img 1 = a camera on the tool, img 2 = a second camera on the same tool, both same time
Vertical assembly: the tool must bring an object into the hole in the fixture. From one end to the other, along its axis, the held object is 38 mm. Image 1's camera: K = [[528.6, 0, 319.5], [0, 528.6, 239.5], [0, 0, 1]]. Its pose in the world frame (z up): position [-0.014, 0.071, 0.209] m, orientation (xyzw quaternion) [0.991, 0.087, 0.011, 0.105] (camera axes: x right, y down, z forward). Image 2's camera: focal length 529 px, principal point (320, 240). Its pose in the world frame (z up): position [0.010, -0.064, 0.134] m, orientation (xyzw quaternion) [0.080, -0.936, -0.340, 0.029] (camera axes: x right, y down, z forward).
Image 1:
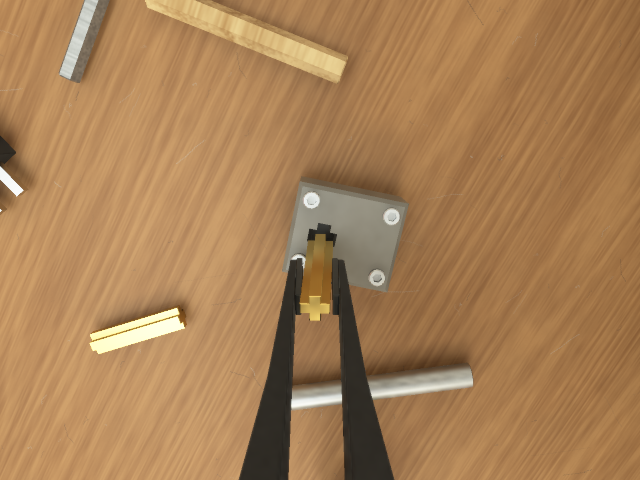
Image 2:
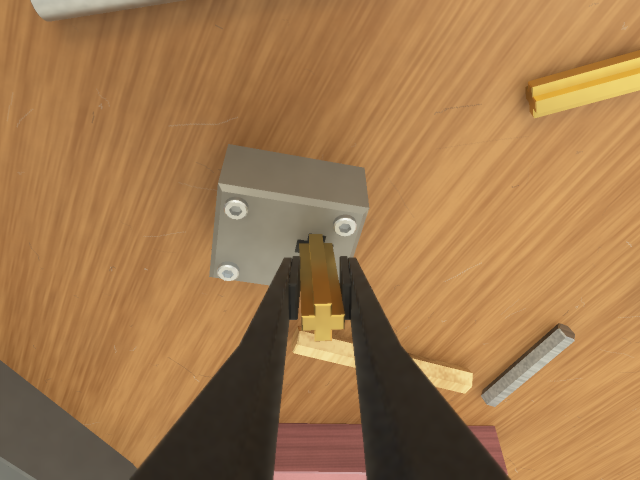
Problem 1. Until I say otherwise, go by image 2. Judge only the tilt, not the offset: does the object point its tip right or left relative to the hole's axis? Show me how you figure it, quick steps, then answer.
Tip at (315, 248)
30 mm back along its center line: (321, 303)
If it were straight, that would be at (314, 333)
The difference has a component of 5.8 px right
At about 4.41 px/mm, that's 5.8 / 4.41 = 1.3 mm
Its back end leans asin(1.3 / 30) = 2° that way, so its tip points left
Final answer: left

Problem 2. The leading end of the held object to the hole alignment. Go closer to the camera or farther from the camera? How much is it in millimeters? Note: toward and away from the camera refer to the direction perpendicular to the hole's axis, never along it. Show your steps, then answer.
Tip at (315, 248), hole at (314, 248)
Gap along the axis ≈ 2.5 mm
Pushed straight in, it lands at (315, 243)
Its miss has a component of 5.6 px closer to the camera
Scale that way ≈ 2.71 px/mm
Offset = 5.6 / 2.71 = 2.1 mm
Final answer: 2.1 mm farther

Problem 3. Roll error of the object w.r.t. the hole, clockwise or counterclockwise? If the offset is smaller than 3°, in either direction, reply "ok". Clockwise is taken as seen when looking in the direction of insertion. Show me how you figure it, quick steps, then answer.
Across its tip, its midline runs from (299, 249) to (332, 248)
Matched to the hole, that would run from (299, 246) to (331, 251)
So it's rolled about 11° counterclockwise
Final answer: counterclockwise

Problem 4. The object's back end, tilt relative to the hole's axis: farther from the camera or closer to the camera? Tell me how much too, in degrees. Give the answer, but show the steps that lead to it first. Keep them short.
If it were straight, the object would be seen about 41° from end-on
It's seen about 24° from end-on
Its back end leans 41 - 24 = 17° closer to the camera, so its tip points farther from the camera
Final answer: 17° closer

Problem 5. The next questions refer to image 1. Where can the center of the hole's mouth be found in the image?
(321, 237)

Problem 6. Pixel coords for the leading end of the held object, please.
(320, 244)

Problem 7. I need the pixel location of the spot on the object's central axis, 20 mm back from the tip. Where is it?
(317, 275)

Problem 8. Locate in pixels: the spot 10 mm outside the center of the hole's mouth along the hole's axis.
(322, 243)

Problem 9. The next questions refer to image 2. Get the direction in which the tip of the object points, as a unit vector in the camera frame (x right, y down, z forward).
[-0.05, -0.39, 0.92]

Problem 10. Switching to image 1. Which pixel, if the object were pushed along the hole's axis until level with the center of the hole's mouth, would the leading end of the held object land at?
(320, 243)
